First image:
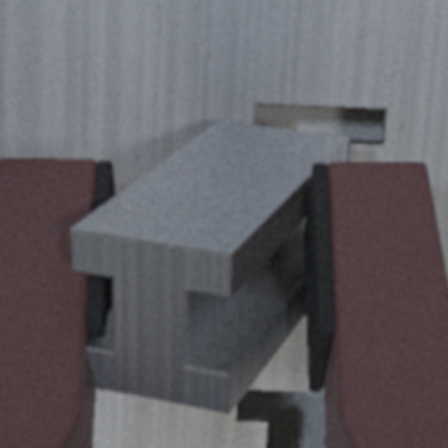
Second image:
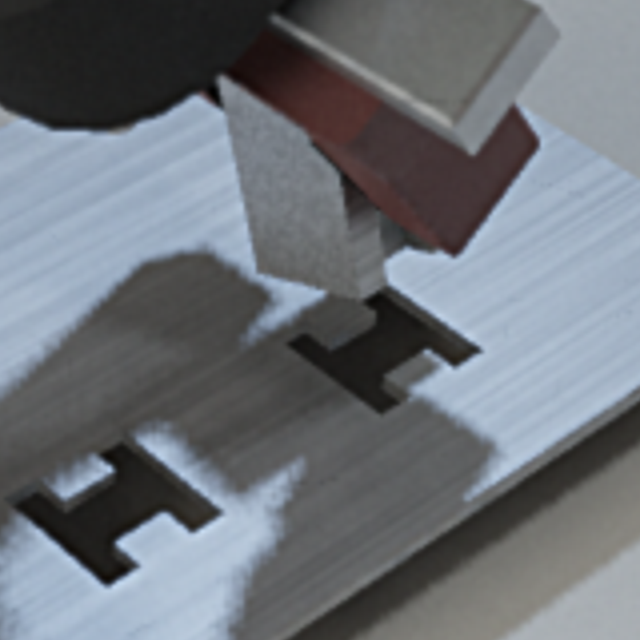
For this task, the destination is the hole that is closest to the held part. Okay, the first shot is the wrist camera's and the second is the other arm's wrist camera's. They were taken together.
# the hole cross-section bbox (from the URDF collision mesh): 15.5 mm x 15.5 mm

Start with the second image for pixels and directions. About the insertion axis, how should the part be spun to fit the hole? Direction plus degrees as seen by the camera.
CW 2°

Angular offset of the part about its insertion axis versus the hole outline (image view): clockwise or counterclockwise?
counterclockwise

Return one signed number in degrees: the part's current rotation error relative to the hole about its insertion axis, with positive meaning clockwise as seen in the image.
-2

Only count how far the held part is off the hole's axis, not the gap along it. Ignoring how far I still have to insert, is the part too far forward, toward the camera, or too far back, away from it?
It's too far back.

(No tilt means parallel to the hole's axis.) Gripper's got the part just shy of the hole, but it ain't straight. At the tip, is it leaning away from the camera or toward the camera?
Toward

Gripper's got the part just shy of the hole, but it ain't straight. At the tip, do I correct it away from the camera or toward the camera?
Away

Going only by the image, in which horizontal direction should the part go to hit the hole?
Rightward

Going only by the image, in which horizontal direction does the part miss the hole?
Leftward

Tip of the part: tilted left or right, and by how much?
Right by 16°

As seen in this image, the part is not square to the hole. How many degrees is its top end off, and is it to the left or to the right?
16 degrees, to the left

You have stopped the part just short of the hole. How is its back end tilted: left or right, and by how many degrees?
Left, 16°
